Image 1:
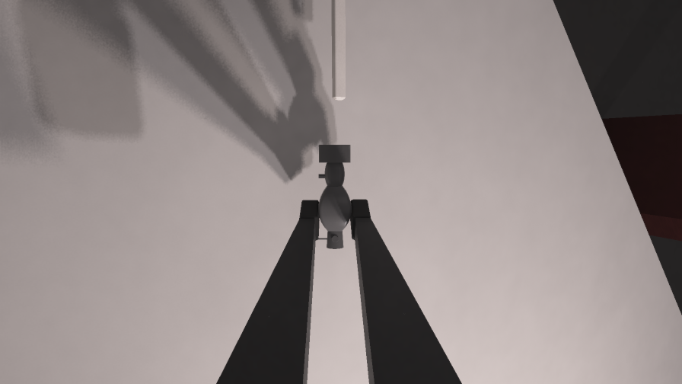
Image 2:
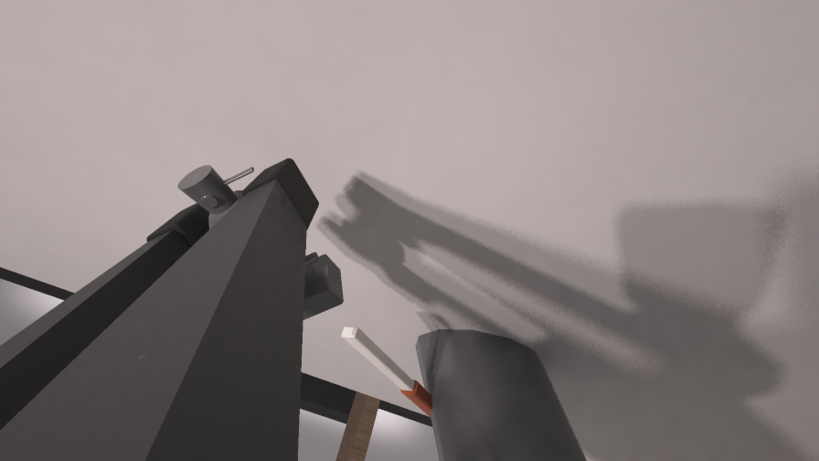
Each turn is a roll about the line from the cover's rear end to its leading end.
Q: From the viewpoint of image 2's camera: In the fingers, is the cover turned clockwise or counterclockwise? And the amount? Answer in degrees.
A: 0.0°
